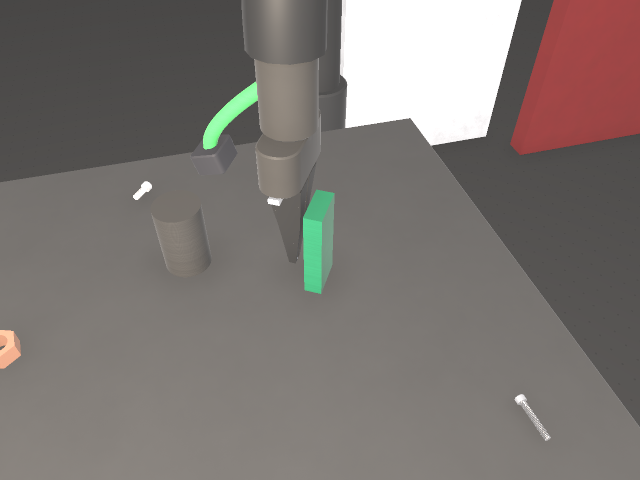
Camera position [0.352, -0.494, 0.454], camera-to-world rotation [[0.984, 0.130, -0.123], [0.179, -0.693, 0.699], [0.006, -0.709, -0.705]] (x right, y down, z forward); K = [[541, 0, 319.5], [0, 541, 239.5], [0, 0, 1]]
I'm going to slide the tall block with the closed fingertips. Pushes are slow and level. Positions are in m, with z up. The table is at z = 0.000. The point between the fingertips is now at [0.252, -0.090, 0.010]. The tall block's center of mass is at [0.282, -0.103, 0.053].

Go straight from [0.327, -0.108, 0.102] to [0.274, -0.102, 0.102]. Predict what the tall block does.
It starts to tip over.
